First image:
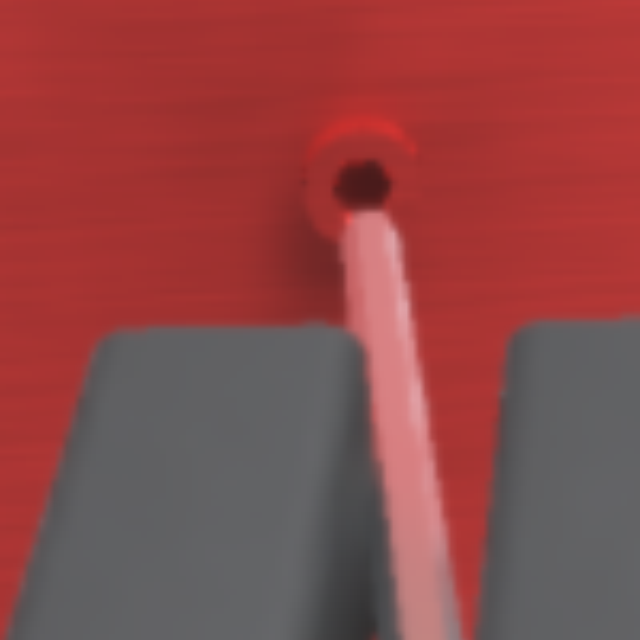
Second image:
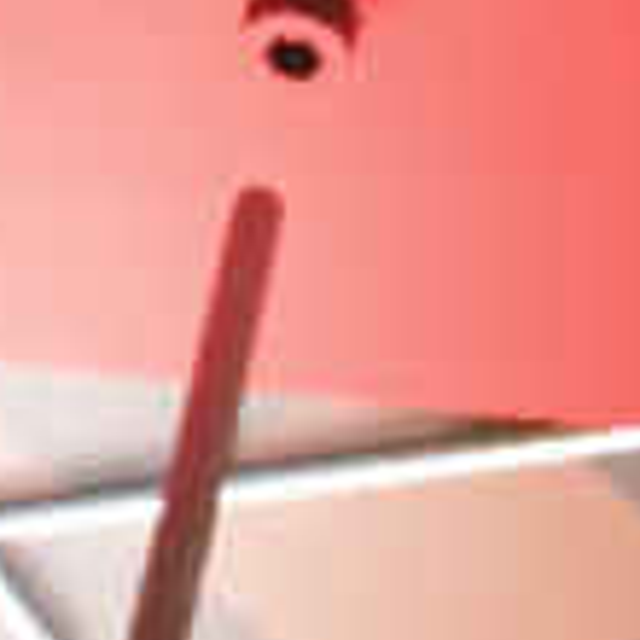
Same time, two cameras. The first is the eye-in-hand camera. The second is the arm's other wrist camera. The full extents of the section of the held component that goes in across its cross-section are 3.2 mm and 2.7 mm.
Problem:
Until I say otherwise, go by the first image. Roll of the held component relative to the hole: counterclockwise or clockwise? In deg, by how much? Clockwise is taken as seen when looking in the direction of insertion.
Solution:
Can't tell exactly from this view: somewhere between 14° clockwise and 16° counterclockwise. I'd look again from closer, or from another side.

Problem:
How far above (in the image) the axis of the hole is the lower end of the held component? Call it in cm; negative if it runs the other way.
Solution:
0.03

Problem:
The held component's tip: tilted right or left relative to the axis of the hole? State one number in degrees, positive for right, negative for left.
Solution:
0

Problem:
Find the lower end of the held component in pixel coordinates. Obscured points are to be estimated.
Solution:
(369, 234)

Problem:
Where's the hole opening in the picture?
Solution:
(362, 189)

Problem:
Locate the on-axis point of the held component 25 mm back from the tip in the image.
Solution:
(385, 362)

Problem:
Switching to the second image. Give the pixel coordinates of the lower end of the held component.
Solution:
(260, 200)

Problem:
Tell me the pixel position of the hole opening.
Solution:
(293, 58)

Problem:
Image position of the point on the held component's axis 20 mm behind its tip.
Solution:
(198, 464)

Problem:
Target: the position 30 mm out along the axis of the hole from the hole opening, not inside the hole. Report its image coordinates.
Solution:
(205, 431)

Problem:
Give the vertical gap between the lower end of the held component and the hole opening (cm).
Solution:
1.21

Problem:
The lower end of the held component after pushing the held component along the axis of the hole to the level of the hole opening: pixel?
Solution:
(293, 61)

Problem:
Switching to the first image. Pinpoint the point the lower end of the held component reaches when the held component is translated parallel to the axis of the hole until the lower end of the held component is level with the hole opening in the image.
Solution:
(362, 184)

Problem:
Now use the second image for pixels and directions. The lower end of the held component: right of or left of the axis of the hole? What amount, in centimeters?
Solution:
0.01 cm right
